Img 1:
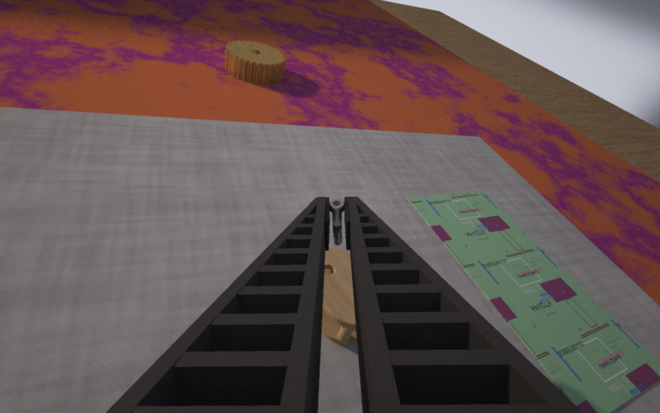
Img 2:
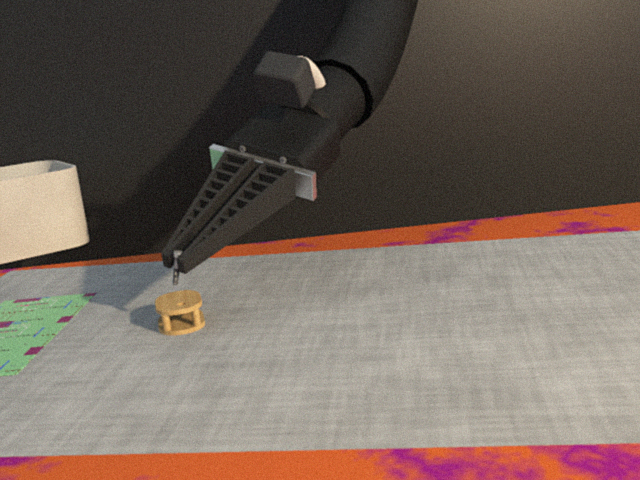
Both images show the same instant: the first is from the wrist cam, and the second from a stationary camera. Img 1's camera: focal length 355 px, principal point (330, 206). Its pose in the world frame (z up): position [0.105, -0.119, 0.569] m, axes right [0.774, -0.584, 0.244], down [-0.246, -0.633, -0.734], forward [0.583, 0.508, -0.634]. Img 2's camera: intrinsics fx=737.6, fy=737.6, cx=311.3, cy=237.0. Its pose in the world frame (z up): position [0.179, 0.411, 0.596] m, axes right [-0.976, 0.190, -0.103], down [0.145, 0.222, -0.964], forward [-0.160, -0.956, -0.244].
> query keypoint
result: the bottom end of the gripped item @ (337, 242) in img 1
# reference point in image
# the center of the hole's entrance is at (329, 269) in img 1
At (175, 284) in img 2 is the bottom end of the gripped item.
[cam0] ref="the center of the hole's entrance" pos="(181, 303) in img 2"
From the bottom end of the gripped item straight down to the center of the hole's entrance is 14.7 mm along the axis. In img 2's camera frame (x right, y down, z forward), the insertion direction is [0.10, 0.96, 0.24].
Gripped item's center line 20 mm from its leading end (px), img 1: (336, 207)
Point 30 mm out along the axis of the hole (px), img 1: (347, 222)
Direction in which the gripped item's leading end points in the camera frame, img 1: [0.02, 0.75, 0.66]
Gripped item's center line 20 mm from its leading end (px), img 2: (177, 255)
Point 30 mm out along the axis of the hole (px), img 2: (174, 259)
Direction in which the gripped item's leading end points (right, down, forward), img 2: [-0.15, 0.93, 0.34]
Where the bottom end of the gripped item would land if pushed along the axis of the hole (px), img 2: (178, 305)
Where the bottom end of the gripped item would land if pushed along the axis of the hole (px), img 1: (329, 263)
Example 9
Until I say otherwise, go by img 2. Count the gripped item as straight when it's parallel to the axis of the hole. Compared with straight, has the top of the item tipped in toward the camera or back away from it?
It has tipped 9 degrees in toward the camera.
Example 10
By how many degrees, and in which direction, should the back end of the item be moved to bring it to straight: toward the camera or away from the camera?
9°, away from the camera
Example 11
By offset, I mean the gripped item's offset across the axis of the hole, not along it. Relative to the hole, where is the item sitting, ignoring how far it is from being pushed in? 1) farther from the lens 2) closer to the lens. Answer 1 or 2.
2
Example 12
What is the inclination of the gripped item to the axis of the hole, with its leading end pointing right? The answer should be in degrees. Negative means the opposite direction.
-13
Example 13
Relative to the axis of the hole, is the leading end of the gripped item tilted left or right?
Left
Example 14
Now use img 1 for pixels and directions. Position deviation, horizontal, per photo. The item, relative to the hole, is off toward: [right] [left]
Left
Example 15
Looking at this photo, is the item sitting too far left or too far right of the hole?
It's sitting too far left.
